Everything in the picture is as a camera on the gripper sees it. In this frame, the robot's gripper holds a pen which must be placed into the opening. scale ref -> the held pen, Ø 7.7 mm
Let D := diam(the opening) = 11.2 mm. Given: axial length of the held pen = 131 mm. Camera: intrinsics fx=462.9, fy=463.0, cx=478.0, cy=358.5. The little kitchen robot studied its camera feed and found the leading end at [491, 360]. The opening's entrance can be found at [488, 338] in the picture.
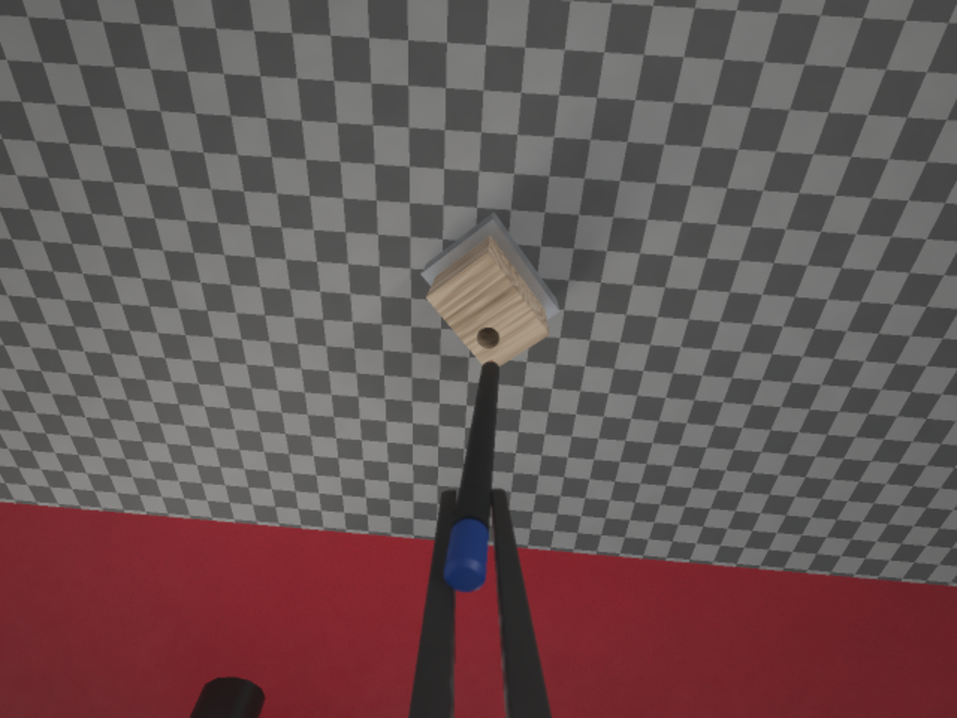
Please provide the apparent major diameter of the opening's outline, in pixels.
23 px

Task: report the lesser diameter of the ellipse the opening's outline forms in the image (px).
21 px

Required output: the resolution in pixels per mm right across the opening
2.1

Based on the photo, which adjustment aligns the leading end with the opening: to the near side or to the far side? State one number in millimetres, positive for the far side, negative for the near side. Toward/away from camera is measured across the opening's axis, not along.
-2

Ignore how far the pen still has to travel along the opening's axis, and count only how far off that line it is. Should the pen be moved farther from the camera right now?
No

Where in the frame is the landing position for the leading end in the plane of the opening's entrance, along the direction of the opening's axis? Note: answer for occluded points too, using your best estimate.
[492, 342]

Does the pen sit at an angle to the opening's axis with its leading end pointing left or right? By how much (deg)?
Right, 1 degree

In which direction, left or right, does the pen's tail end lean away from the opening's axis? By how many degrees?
Left, 1 degree

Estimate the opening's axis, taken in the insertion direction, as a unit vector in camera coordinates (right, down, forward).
[0.06, -0.47, 0.88]

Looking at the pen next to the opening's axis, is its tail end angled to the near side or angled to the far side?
Near side

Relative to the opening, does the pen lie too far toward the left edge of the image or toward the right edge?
It lies too far toward the right edge.

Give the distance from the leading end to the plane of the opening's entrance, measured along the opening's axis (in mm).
18 mm

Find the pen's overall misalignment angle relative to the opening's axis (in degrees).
10 degrees
